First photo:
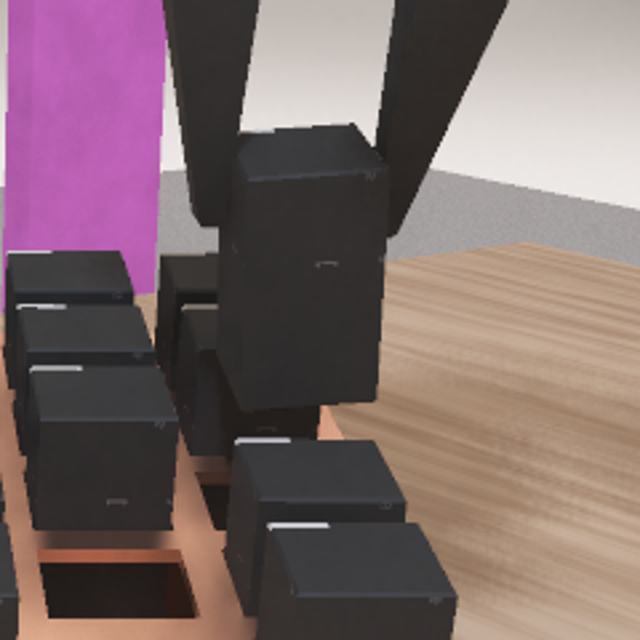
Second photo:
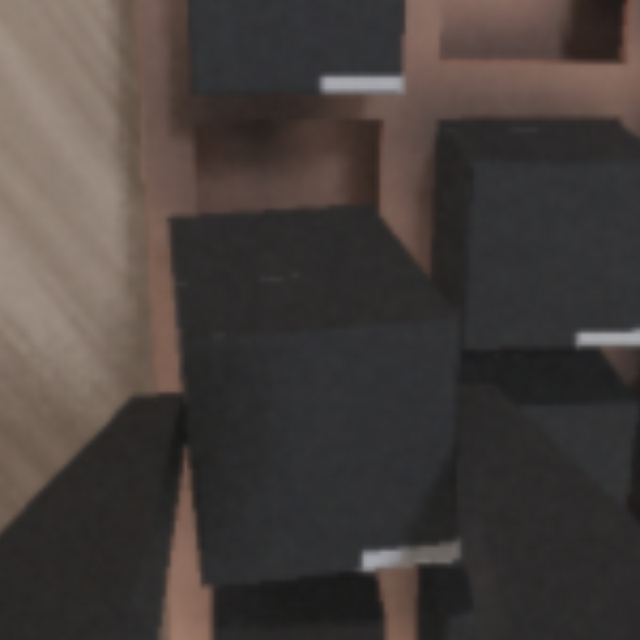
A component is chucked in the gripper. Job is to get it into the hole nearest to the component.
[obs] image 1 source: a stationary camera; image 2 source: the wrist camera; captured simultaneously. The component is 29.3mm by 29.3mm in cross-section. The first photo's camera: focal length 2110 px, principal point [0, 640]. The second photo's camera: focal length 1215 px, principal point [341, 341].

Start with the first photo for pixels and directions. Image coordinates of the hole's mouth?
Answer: [272, 500]

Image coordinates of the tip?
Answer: [294, 379]

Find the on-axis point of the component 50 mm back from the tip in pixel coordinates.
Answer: [303, 158]

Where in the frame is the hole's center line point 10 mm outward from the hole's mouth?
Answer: [276, 459]

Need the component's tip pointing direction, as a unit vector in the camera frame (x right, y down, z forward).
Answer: [0.04, 0.85, 0.53]

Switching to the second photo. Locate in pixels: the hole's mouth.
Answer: [289, 211]

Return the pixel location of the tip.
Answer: [274, 305]

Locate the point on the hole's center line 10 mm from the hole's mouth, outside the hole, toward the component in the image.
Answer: [292, 230]

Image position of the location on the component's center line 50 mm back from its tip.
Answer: [325, 451]

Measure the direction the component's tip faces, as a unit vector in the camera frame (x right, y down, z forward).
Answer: [-0.16, -0.35, 0.92]

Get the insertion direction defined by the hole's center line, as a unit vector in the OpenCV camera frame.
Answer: [-0.09, -0.39, 0.91]

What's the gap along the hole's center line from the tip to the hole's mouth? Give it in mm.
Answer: 26.3 mm

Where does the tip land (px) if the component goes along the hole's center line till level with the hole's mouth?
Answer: [268, 247]

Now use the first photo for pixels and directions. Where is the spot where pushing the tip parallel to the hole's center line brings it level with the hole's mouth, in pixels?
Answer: [283, 488]

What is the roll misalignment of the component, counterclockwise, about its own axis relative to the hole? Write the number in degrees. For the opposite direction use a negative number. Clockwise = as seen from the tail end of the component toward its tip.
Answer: 2

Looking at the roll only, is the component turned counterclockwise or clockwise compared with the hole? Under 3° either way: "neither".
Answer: neither

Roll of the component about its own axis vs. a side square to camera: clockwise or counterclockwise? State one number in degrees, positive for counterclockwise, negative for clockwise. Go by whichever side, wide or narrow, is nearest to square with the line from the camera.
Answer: 13

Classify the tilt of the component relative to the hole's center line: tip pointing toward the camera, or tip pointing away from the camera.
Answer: away

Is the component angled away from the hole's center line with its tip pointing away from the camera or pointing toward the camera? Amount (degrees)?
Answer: away, 4°

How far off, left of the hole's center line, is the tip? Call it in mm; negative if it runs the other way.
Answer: -2.1

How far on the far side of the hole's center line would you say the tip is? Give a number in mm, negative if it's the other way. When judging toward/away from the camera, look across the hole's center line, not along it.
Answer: 6.8

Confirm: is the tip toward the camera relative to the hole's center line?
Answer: no

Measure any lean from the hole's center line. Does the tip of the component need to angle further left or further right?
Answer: Further left

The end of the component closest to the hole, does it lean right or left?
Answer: It leans right.

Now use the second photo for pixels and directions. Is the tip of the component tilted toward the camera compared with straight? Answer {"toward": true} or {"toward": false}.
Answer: {"toward": false}

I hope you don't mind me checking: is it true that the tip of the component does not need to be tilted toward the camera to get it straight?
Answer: No

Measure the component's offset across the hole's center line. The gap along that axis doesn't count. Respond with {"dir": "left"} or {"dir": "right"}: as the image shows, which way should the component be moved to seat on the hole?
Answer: {"dir": "right"}

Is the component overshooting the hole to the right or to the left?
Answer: left
